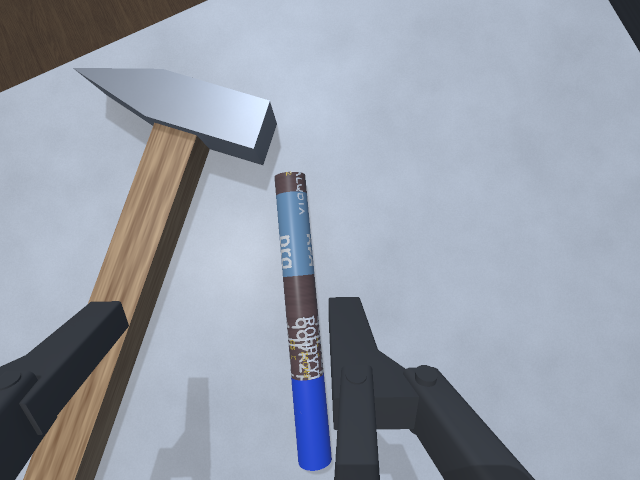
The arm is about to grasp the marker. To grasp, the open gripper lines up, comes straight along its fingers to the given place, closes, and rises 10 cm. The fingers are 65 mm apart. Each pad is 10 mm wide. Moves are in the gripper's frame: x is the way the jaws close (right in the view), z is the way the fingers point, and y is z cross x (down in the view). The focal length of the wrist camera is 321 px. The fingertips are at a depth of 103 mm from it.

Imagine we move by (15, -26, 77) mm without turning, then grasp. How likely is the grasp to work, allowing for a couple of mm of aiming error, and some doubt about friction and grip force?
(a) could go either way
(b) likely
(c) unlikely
a
